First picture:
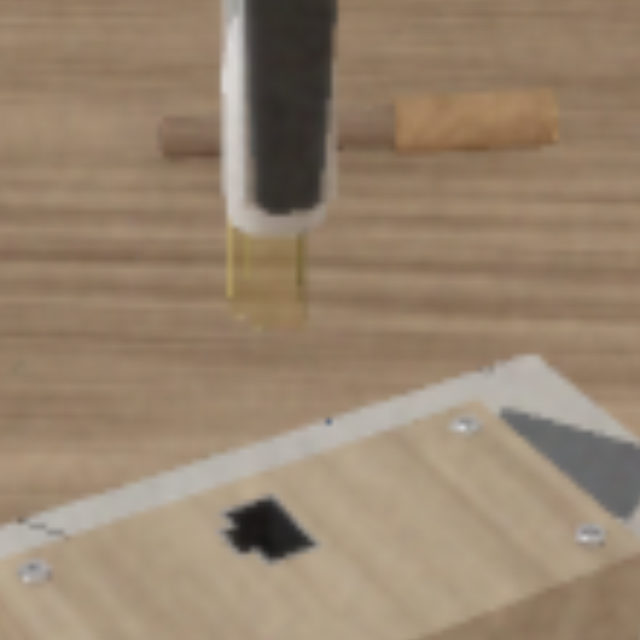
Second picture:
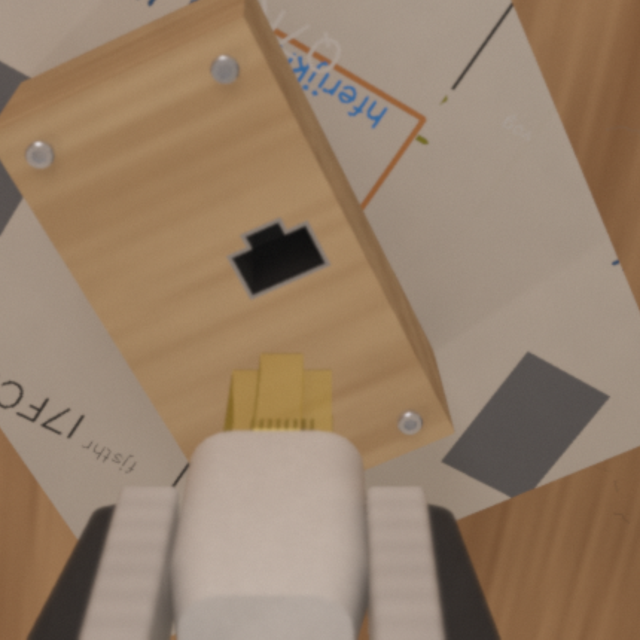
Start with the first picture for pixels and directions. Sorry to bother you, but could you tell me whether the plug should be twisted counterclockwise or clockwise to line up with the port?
Counterclockwise
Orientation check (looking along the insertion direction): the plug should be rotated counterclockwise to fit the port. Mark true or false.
True
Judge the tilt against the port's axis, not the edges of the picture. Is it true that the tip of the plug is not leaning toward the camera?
Yes
